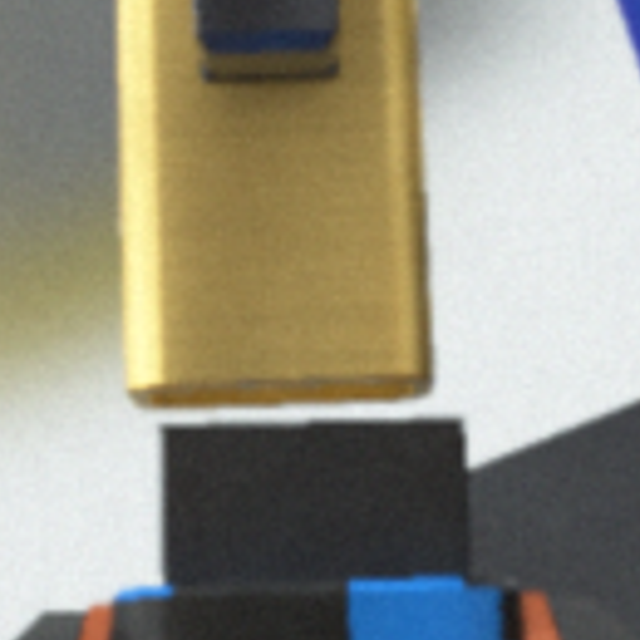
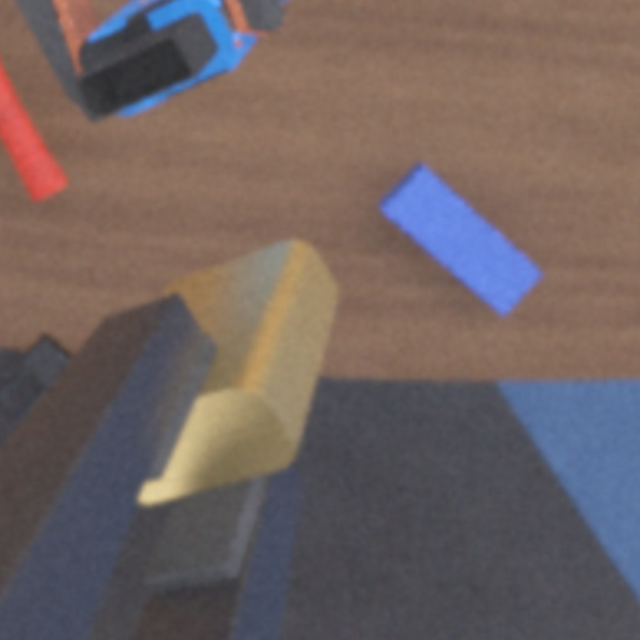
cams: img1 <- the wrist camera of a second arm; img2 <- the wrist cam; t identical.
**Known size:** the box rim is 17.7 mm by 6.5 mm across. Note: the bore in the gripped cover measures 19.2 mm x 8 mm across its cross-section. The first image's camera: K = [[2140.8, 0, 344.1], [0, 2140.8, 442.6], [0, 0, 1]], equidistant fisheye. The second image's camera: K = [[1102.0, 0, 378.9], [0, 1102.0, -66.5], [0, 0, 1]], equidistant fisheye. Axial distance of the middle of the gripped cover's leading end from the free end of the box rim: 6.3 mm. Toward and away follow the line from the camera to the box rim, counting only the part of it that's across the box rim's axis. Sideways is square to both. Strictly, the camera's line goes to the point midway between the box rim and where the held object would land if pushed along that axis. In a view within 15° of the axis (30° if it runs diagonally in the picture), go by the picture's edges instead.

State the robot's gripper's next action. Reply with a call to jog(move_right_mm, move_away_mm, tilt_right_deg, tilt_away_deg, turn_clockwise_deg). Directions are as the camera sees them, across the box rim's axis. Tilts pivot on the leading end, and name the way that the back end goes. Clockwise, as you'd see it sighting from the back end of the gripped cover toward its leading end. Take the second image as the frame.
jog(-27.7, -13.4, -1, 0, 0)
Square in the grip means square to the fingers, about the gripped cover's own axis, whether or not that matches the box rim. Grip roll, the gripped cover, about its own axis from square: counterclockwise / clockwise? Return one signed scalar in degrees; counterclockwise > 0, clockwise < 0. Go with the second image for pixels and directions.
0
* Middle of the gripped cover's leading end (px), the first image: (281, 395)
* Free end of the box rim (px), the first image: (312, 426)
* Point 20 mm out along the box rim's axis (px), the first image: (304, 96)
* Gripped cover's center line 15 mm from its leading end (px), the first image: (274, 197)
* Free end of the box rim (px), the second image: (132, 78)
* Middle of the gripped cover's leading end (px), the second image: (250, 295)
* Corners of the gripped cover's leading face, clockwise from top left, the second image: (156, 286), (306, 231), (348, 302), (199, 353)
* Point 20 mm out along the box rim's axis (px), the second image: (73, 139)
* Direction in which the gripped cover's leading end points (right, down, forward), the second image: [0.11, -0.23, 0.97]
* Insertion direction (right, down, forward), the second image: [0.13, -0.22, 0.97]
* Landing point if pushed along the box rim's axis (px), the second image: (261, 271)
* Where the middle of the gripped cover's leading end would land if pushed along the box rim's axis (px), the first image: (283, 481)
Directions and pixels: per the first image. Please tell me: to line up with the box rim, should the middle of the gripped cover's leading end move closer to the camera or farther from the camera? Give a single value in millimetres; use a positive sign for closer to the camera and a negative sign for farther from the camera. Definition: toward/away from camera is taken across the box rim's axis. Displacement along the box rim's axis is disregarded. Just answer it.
30.8
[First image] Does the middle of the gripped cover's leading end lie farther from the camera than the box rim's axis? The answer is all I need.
Yes
